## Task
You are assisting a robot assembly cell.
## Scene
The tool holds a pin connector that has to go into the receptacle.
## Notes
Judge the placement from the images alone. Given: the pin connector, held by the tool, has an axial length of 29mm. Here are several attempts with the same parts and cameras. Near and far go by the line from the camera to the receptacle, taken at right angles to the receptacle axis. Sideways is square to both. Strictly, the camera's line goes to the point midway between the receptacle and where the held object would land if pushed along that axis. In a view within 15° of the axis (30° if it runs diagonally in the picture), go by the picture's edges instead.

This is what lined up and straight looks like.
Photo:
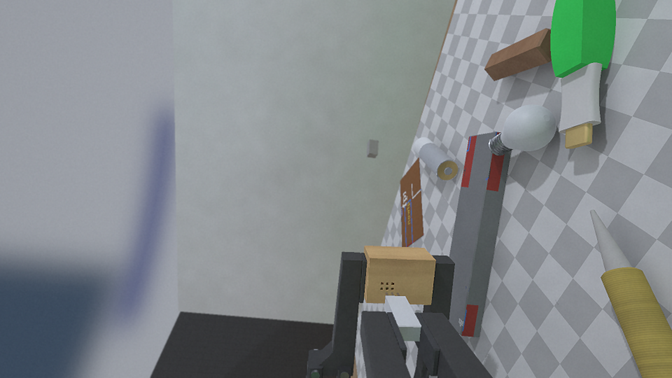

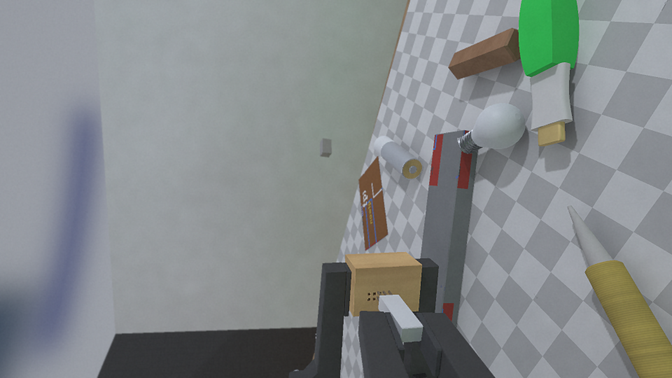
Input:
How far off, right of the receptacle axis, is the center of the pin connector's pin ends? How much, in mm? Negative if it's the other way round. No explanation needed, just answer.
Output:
+3.7
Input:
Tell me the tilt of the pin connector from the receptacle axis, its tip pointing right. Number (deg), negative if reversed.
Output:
+1.6
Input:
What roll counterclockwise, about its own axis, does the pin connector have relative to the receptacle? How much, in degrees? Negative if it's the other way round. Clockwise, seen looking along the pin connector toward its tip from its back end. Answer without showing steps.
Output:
-1.1
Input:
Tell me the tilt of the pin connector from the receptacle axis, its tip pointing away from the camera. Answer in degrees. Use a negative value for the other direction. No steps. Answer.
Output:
-2.0
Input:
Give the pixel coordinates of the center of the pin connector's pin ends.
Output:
(383, 294)
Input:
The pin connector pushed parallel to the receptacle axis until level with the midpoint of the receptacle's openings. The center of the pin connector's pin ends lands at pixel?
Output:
(381, 292)
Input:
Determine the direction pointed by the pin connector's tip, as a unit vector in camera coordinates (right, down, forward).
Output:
[-0.22, -0.20, 0.96]

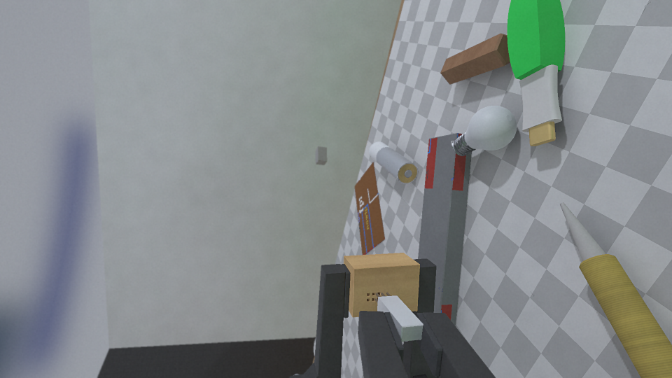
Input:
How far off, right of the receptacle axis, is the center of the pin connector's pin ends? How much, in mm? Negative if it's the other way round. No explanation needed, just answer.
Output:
+2.9
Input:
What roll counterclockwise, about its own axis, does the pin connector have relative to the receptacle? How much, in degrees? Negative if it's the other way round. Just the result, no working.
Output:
-1.7
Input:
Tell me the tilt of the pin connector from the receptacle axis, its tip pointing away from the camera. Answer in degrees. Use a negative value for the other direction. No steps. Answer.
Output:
-1.7
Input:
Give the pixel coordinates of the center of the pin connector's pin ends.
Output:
(381, 296)
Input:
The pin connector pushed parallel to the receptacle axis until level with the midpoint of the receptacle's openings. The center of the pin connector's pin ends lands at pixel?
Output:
(379, 293)
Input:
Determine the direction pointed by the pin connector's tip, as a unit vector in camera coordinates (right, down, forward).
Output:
[-0.25, -0.15, 0.96]

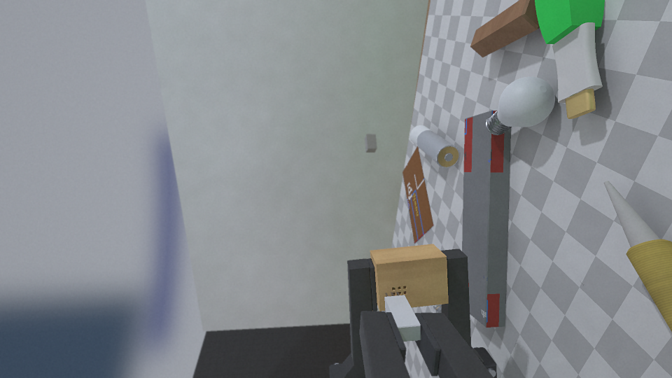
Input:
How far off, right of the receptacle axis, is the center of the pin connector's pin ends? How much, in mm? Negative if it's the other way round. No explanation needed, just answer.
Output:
-4.1
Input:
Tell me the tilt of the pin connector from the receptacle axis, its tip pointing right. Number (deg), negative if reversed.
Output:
0.0
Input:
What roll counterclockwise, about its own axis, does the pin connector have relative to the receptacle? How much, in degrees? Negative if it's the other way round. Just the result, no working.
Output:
-1.2
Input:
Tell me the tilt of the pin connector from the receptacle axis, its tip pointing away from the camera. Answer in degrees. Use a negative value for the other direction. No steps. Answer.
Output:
0.0
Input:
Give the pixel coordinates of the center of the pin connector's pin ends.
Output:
(391, 295)
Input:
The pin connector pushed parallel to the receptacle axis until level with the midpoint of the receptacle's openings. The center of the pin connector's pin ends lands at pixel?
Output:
(391, 294)
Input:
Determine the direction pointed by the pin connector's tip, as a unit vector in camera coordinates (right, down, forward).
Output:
[-0.05, -0.15, 0.99]

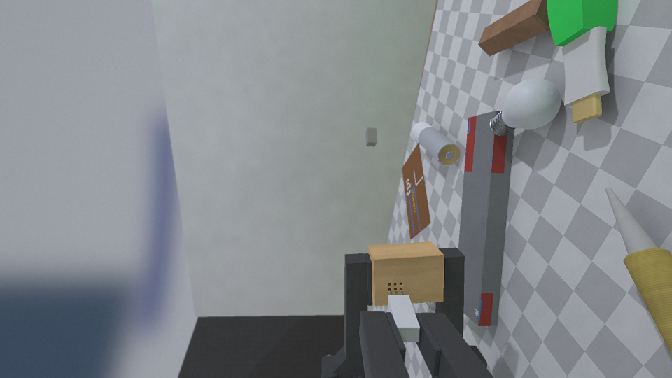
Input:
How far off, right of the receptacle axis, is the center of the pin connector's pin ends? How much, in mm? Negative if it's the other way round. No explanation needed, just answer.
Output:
-1.1
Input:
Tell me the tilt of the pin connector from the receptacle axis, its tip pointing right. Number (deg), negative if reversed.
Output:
+4.9
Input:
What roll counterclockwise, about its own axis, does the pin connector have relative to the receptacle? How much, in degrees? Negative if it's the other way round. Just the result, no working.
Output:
-1.4
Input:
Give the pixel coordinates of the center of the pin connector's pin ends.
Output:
(396, 294)
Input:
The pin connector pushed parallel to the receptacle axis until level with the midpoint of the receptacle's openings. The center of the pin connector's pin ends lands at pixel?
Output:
(395, 291)
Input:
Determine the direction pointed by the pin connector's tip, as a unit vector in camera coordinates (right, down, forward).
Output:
[0.04, -0.20, 0.98]
